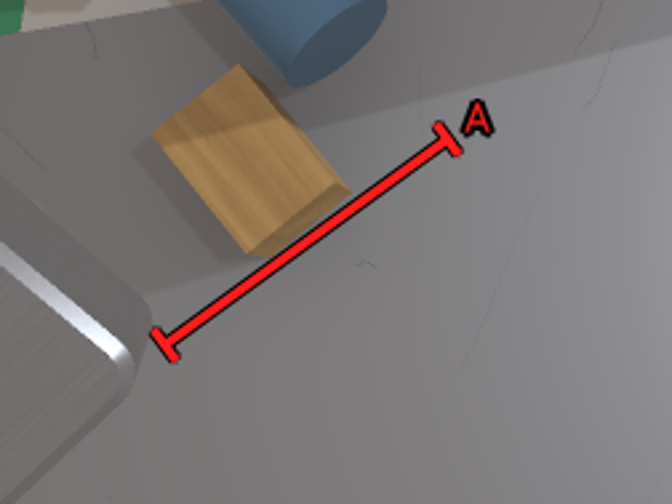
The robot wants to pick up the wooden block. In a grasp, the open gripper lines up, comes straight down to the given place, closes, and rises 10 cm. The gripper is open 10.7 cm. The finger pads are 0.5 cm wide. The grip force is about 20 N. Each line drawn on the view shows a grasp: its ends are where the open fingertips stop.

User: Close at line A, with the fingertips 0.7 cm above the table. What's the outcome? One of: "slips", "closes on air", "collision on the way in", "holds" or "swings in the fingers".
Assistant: closes on air
